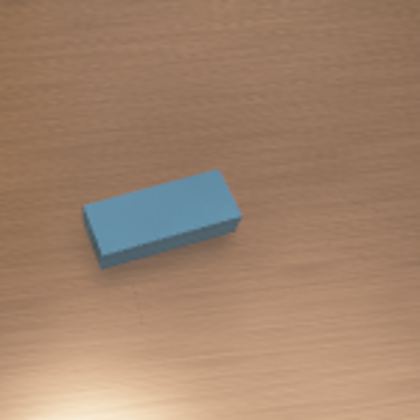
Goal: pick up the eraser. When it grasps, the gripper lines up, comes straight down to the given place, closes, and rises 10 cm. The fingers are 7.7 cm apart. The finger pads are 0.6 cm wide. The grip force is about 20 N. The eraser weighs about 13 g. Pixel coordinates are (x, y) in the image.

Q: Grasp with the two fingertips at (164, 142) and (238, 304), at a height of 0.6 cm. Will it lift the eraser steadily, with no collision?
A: Yes
